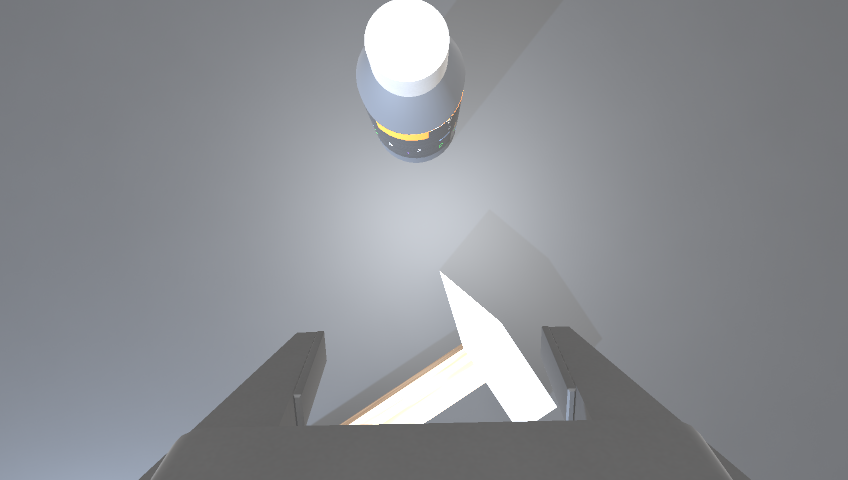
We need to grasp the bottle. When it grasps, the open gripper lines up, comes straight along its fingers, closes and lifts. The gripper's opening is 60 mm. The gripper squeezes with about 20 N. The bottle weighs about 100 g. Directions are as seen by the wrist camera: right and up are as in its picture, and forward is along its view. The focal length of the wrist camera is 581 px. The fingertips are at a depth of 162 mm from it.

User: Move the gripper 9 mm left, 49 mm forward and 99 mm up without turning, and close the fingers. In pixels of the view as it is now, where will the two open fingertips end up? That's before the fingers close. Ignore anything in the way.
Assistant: (325, 48) and (489, 43)

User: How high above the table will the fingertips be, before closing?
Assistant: 97 mm

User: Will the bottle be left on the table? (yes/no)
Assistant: no
